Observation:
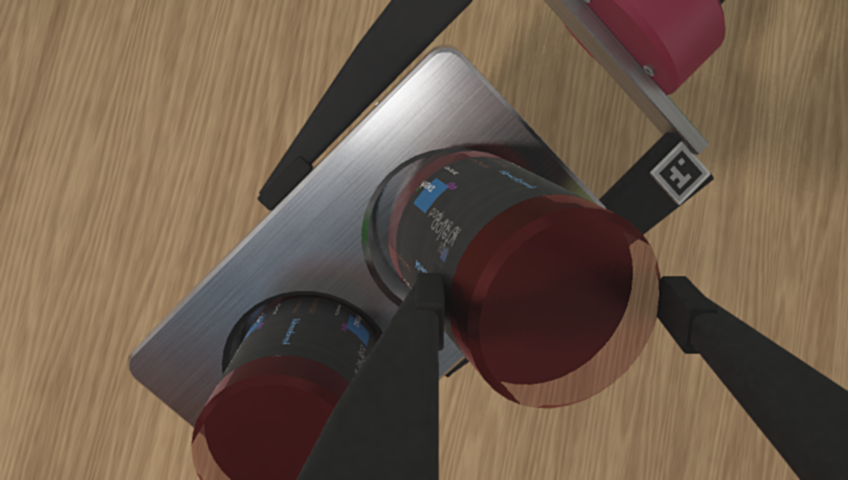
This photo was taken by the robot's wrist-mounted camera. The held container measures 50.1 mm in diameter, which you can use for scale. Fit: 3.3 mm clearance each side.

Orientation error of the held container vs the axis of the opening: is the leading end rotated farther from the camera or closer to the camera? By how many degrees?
Closer, 3°
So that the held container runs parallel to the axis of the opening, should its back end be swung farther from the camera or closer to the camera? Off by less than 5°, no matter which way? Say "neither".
neither
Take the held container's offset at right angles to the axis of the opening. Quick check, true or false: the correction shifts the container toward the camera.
False
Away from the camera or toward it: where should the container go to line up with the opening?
Away from it
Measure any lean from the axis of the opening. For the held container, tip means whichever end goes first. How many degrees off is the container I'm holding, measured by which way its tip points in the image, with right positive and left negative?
-19°
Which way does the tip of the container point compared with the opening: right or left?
Left
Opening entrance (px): [453, 239]
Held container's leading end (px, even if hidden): [463, 228]
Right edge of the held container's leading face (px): [529, 214]
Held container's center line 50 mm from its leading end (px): [532, 283]
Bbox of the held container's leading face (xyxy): [393, 156, 529, 296]
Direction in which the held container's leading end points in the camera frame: [-0.31, -0.29, 0.90]
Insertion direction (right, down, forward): [0.01, -0.29, 0.96]
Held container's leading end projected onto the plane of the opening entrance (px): [462, 220]
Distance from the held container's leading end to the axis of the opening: 6.9 mm
